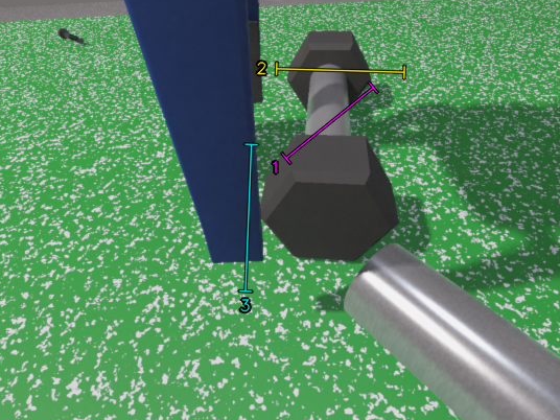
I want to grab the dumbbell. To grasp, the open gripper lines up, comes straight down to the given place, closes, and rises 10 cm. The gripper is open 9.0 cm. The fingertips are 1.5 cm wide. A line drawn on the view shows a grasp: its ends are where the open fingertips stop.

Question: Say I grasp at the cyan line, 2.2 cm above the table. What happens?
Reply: A finger catches its edge, and pushes it aside.
